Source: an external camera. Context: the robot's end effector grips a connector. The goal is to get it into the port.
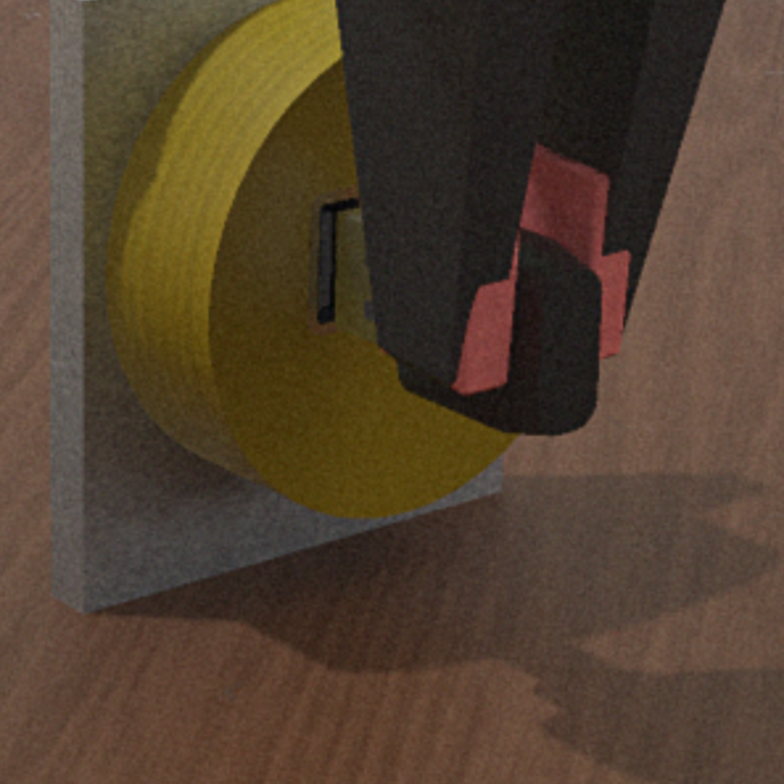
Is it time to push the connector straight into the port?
Yes. It's lined up and straight, so guide it straight in.
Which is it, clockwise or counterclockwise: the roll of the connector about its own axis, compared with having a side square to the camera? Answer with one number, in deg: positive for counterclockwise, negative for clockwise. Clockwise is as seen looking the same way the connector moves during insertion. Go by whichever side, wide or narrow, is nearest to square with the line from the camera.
27
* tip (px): [352, 266]
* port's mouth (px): [337, 260]
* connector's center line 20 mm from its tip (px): [486, 319]
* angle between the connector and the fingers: 86 deg
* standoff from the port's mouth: 2.2 mm
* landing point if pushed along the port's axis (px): [338, 260]
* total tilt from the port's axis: 0 deg
